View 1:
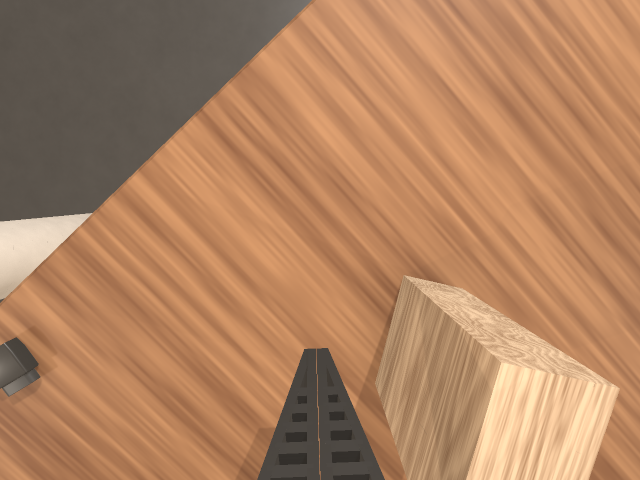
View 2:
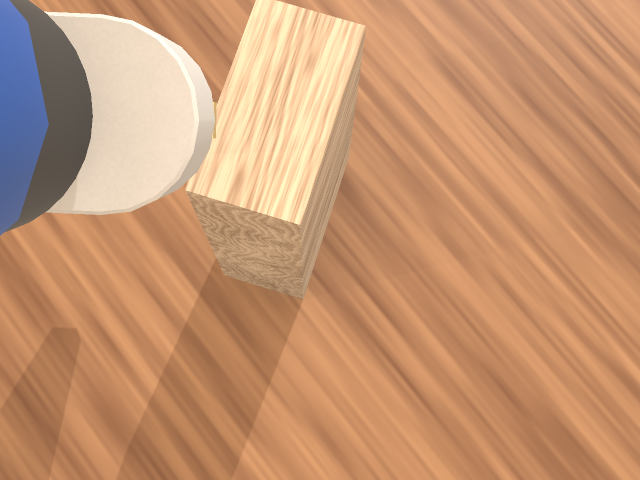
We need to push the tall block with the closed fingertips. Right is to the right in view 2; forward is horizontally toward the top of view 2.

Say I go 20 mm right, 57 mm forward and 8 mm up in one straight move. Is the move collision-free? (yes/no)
yes
